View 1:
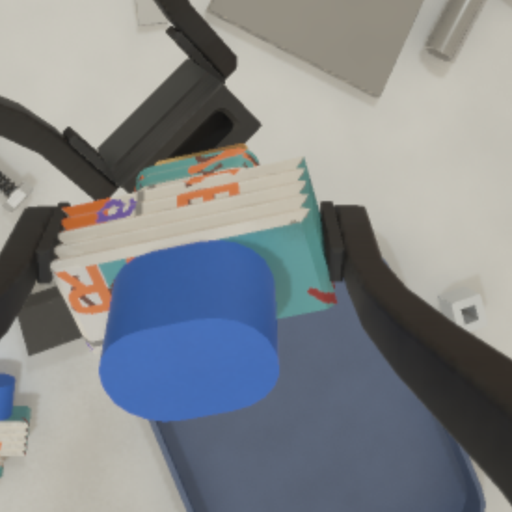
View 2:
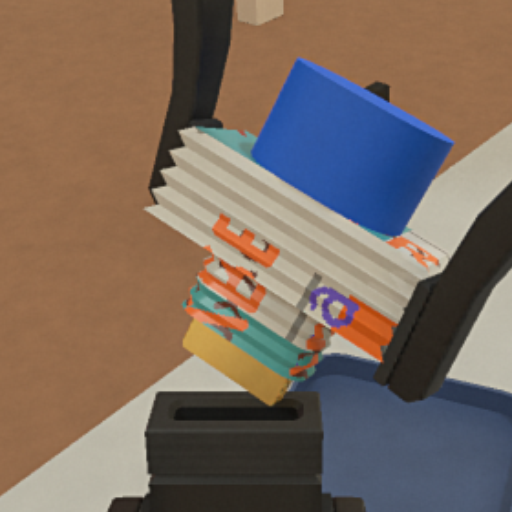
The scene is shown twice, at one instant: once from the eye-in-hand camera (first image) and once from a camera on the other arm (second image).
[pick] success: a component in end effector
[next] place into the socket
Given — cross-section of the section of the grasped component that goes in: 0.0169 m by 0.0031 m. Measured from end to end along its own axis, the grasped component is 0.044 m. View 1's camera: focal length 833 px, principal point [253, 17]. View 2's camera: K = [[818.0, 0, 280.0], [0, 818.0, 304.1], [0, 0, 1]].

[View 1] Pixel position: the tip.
[202, 158]

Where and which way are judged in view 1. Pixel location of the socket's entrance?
[193, 155]

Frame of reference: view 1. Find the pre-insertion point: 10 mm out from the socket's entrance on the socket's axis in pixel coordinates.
[210, 173]

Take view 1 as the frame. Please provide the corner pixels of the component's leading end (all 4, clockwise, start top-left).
[155, 161], [244, 142], [248, 155], [160, 174]

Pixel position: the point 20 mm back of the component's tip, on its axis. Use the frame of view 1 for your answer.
[197, 239]

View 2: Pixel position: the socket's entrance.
[236, 409]

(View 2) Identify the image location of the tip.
[229, 373]

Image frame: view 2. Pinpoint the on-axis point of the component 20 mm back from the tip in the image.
[291, 257]

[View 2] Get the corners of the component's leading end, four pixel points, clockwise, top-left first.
[181, 345], [190, 341], [277, 401], [270, 406]

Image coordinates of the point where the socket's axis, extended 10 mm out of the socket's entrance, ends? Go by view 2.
[234, 350]

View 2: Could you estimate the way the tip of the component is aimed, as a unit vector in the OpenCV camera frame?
[-0.45, 0.83, 0.32]

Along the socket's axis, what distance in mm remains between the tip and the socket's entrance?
7.0 mm

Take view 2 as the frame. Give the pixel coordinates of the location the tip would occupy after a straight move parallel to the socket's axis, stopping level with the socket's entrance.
[230, 415]

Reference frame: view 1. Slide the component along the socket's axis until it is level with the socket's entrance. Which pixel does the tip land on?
[190, 146]

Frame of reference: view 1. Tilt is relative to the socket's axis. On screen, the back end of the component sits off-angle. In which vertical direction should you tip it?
Up

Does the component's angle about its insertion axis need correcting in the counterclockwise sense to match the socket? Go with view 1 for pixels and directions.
Yes.

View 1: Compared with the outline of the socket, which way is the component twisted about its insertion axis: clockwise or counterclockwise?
It's twisted clockwise.

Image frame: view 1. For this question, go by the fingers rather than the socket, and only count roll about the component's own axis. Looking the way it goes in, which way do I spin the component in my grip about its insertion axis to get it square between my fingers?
Clockwise

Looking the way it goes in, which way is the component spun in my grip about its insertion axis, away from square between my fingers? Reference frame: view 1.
Counterclockwise

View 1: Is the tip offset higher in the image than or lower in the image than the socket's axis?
higher

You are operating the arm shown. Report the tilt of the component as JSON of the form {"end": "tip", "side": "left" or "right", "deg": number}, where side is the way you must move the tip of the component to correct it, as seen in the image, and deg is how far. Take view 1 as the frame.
{"end": "tip", "side": "left", "deg": 19.1}

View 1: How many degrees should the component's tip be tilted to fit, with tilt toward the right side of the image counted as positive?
-19.1°
